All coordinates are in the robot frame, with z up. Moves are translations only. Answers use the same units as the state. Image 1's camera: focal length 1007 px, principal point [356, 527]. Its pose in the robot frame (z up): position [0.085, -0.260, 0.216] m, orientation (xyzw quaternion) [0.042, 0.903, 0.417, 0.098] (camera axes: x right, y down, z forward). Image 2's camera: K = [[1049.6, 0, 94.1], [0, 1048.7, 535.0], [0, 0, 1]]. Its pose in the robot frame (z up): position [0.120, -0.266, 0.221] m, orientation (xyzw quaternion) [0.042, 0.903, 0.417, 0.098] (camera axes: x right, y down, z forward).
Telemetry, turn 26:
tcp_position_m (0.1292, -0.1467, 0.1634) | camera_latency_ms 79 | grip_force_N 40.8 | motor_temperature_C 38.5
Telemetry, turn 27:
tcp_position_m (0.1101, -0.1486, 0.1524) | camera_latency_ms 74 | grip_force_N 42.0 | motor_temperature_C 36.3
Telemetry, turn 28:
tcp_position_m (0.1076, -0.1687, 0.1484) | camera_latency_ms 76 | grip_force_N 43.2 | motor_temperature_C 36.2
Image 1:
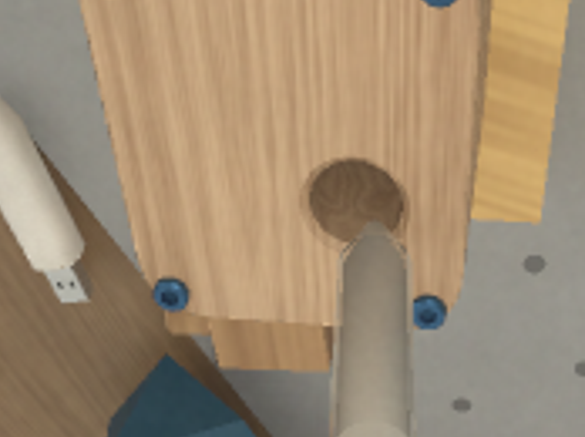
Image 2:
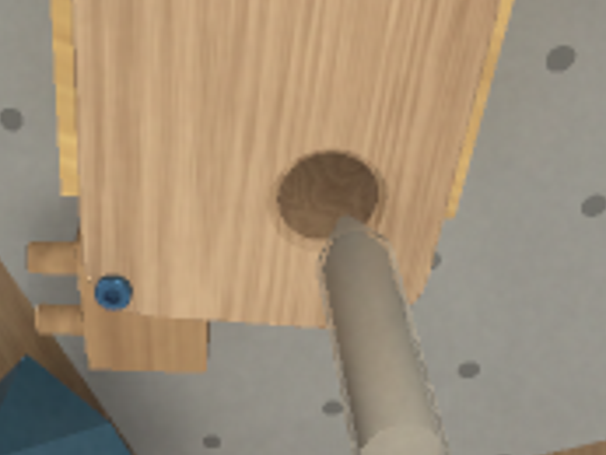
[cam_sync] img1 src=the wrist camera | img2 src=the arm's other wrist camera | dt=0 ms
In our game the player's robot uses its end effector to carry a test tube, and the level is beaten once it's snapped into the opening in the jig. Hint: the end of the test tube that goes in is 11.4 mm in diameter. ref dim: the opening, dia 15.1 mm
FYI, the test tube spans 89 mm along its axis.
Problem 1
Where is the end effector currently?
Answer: (0.1076, -0.1687, 0.1484)
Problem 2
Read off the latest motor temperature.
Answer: 36.2 C
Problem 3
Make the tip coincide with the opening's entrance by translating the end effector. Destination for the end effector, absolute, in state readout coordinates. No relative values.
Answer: (0.1104, -0.1723, 0.1481)
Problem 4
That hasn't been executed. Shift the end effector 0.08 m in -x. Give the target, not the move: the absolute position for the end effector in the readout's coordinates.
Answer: (0.0276, -0.1687, 0.1484)
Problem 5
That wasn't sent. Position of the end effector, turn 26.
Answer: (0.1292, -0.1467, 0.1634)
